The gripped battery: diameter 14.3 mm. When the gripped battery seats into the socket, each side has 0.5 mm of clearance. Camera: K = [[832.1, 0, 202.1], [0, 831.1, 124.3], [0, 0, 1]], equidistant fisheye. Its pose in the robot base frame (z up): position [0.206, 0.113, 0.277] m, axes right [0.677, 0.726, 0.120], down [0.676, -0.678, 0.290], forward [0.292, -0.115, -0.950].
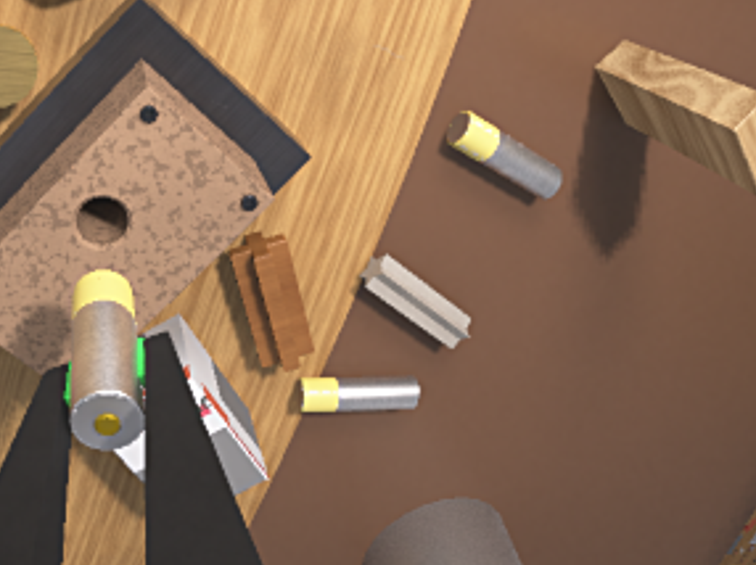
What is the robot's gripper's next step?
It's lined up and straight, so push it straight in.

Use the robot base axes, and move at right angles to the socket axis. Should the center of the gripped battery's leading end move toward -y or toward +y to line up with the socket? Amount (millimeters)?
0 mm

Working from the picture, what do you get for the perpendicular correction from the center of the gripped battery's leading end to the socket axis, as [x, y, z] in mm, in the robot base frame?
[0.0, 0.3, 0.0]

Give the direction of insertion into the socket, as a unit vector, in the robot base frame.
[0.00, 0.00, -1.00]
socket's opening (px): [102, 223]
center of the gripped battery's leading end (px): [103, 295]
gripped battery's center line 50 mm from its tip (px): [107, 422]
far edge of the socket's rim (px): [102, 246]
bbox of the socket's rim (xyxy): [75, 198, 128, 246]
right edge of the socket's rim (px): [128, 222]
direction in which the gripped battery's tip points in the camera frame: [-0.12, -0.29, 0.95]
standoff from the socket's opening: 43 mm
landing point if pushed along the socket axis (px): [101, 223]
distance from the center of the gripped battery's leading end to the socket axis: 0 mm
